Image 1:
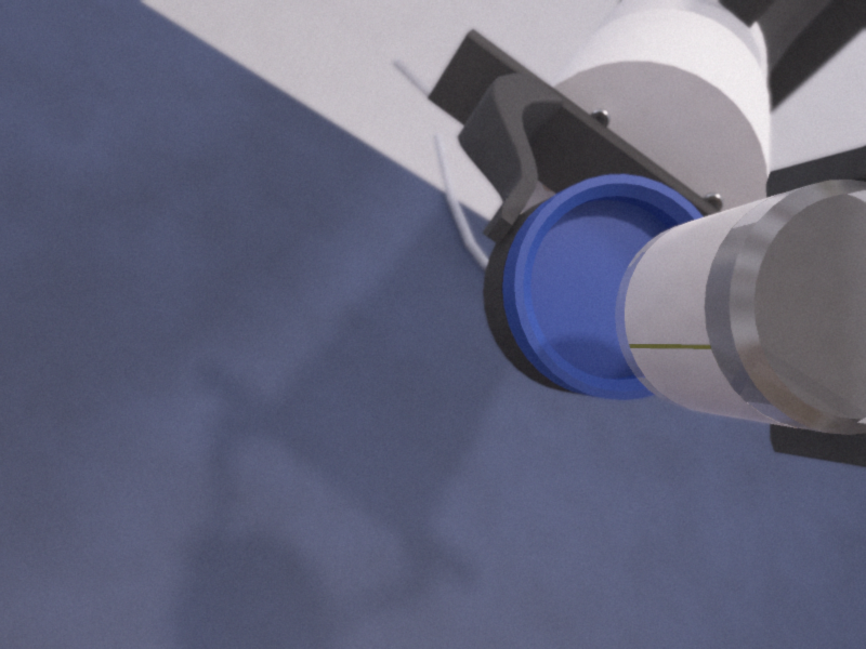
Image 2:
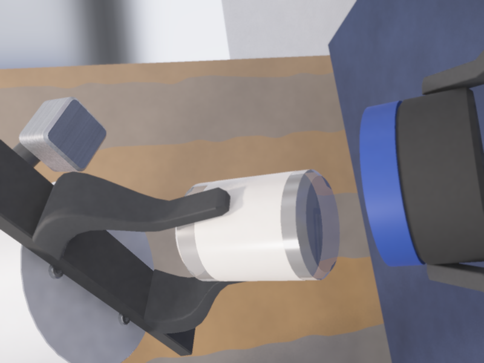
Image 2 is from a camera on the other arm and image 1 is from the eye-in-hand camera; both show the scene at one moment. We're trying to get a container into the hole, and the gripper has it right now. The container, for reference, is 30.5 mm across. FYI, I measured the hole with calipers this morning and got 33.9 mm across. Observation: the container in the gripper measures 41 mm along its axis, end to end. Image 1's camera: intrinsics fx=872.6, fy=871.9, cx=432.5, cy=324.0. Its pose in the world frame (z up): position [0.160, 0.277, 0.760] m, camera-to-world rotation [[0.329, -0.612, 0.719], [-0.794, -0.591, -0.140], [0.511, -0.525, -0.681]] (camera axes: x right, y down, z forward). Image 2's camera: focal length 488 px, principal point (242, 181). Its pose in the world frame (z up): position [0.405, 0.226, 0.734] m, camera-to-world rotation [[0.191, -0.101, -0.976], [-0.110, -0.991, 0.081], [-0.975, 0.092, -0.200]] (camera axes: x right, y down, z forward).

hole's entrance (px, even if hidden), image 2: (382, 185)
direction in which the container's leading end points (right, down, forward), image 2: [0.87, -0.11, -0.48]

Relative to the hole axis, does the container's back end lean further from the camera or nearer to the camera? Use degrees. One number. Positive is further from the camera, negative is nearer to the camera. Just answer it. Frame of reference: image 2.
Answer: 1

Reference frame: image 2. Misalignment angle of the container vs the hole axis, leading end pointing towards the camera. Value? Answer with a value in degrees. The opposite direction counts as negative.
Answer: 1
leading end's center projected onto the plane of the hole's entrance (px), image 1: (653, 319)
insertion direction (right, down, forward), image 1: [-0.19, 0.02, 0.98]
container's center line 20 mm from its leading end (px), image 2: (259, 227)

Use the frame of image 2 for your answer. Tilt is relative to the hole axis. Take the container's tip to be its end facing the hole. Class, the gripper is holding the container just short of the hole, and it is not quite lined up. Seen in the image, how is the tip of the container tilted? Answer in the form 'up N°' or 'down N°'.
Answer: down 2°

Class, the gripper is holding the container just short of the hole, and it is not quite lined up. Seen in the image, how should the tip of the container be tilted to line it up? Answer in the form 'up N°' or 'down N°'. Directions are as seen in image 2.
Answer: up 2°

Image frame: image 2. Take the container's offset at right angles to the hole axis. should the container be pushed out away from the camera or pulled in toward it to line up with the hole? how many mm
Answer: pulled in toward the camera, 1.3 mm

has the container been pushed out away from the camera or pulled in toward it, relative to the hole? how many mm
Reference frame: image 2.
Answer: pushed out away from the camera, 1.3 mm
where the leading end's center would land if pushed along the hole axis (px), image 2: (387, 217)
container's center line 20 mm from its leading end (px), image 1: (764, 312)
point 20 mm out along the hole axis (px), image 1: (674, 279)
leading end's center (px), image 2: (324, 223)
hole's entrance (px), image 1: (623, 287)
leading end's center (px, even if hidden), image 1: (699, 316)

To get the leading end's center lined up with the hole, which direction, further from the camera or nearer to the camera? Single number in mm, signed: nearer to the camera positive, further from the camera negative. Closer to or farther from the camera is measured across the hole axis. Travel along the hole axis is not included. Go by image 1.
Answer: 5.2

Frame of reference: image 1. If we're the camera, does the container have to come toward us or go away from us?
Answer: toward us
